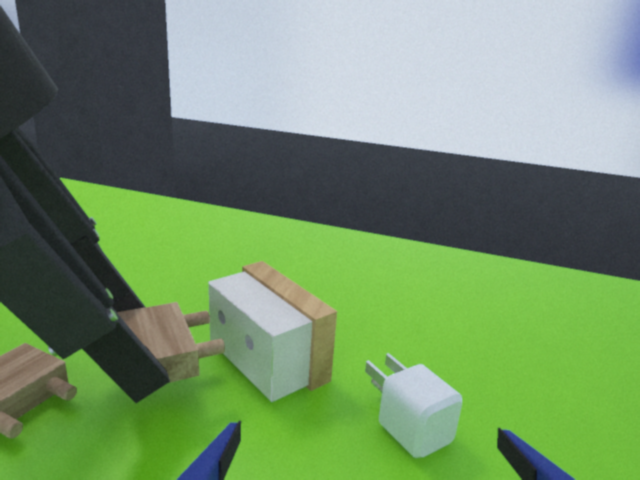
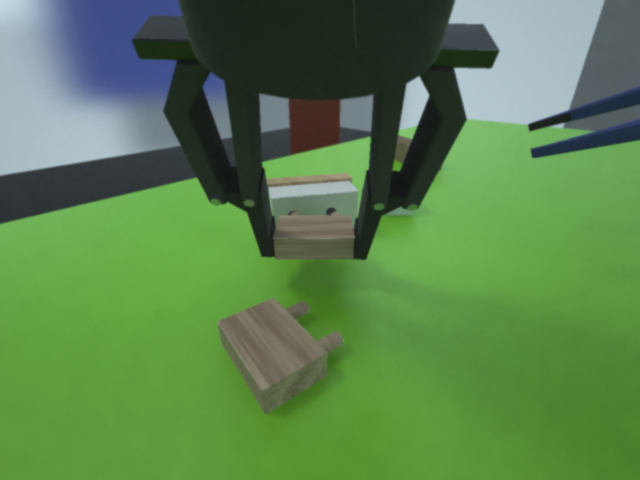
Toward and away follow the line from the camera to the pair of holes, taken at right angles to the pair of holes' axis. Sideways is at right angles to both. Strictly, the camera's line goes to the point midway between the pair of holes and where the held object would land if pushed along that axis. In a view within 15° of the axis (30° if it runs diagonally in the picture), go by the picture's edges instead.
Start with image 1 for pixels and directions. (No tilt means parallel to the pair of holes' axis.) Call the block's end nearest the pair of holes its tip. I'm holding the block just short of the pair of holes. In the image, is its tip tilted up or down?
Down
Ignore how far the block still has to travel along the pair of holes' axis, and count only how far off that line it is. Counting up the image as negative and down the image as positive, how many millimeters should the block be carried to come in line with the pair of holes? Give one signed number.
+2.7 mm
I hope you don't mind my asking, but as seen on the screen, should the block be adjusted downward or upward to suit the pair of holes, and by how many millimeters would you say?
Downward, 2.7 mm
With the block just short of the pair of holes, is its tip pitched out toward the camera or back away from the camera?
Out toward the camera
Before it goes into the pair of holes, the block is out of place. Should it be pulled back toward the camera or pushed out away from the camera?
Pushed out
